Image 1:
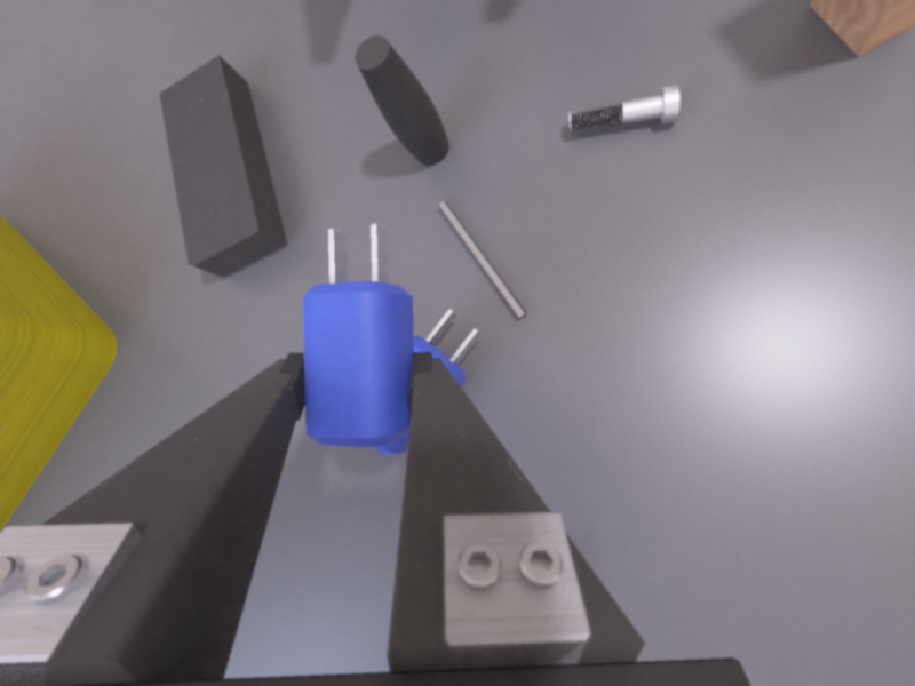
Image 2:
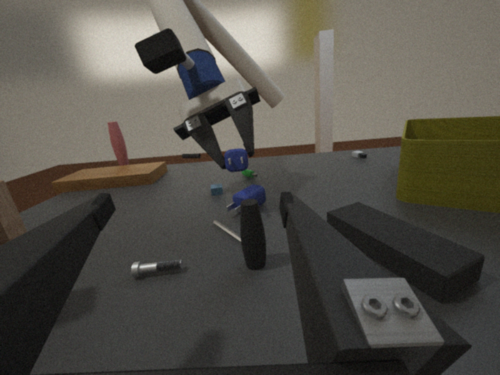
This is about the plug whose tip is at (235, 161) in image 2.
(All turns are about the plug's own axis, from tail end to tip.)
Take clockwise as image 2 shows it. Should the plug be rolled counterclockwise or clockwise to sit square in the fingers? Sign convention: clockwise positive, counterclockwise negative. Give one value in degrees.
-20

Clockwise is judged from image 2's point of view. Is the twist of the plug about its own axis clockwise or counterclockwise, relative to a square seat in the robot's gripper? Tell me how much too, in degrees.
clockwise, 20 deg
